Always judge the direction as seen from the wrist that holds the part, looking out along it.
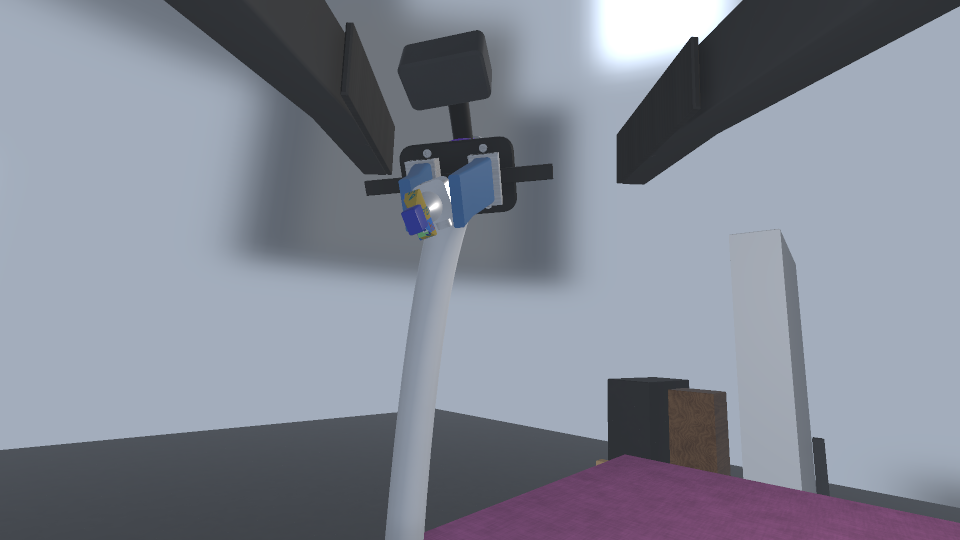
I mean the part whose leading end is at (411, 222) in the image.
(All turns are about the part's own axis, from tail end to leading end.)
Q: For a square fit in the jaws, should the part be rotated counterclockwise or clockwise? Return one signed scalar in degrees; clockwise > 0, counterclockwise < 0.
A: -14
